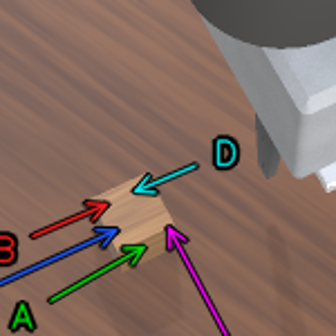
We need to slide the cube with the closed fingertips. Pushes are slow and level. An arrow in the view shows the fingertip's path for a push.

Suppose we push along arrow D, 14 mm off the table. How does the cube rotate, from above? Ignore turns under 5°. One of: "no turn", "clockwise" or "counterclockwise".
counterclockwise
